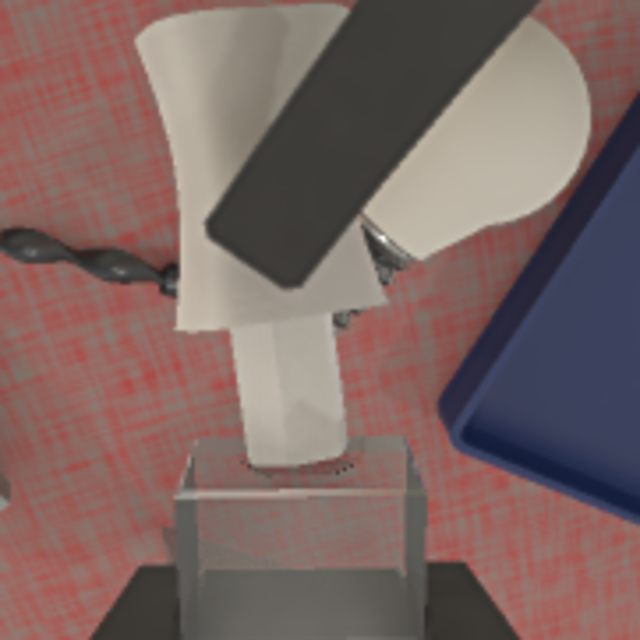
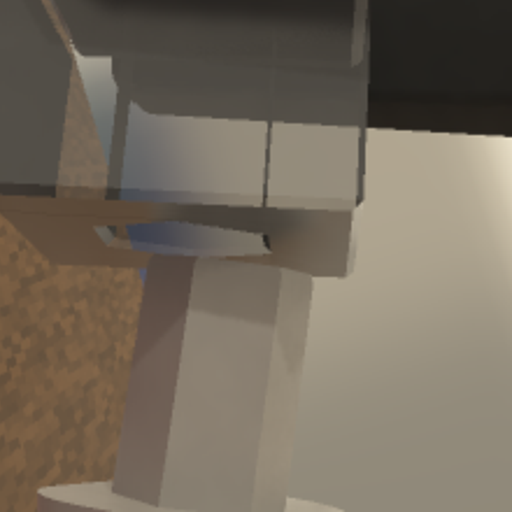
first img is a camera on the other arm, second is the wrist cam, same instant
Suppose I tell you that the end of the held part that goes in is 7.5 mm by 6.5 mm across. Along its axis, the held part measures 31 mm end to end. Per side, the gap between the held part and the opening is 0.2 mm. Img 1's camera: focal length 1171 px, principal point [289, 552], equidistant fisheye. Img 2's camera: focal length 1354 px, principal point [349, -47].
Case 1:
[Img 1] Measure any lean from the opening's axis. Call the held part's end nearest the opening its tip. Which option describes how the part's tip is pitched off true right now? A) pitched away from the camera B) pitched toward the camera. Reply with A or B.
B
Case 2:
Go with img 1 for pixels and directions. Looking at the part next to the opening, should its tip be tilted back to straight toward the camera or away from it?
Its tip should be tilted back away from the camera.
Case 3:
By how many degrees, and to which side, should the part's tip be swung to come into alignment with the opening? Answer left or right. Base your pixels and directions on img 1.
7 degrees, left
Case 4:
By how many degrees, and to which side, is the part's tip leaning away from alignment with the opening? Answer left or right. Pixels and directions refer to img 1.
7 degrees, right
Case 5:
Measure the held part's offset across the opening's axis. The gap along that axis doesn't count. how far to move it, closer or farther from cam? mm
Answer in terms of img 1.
farther, 2.2 mm
